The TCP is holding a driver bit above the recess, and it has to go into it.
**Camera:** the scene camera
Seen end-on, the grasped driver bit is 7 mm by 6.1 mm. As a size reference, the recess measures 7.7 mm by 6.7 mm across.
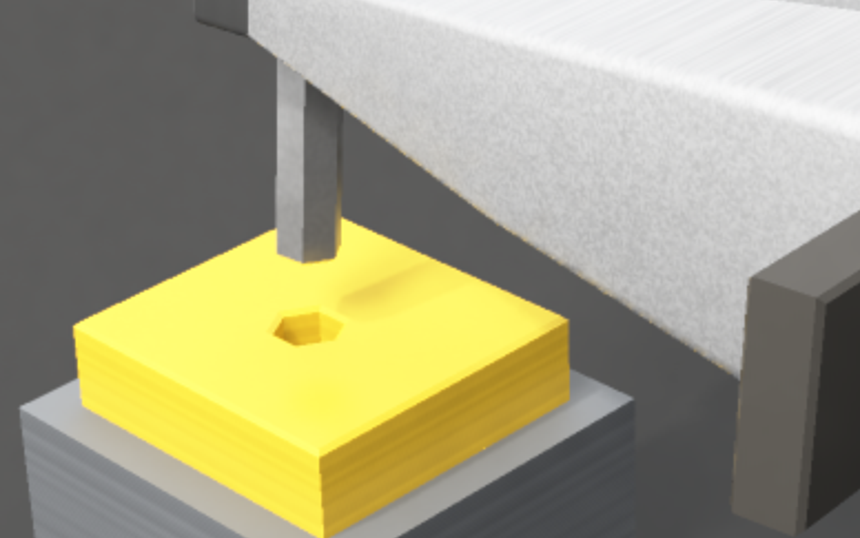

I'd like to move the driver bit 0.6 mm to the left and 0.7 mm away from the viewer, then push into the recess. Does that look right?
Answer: Not yet. Tilt the driver bit's rear end 4° to the left and 3° toward the viewer, pivoting on its lower end. Turn it 7° clockwise, as seen from its rear end. Then make that move, and guide it straight in.
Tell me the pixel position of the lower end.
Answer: (308, 252)
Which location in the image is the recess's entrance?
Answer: (308, 325)
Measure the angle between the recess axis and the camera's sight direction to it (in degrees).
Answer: 60
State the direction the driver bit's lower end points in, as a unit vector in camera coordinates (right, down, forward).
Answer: [-0.01, 0.92, 0.40]
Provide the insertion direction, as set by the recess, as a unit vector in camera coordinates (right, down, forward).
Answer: [0.05, 0.89, 0.45]
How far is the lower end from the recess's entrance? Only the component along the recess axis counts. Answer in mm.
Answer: 8.9 mm
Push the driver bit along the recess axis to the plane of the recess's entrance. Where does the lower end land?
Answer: (313, 328)
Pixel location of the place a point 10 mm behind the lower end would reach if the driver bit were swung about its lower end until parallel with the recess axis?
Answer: (303, 165)
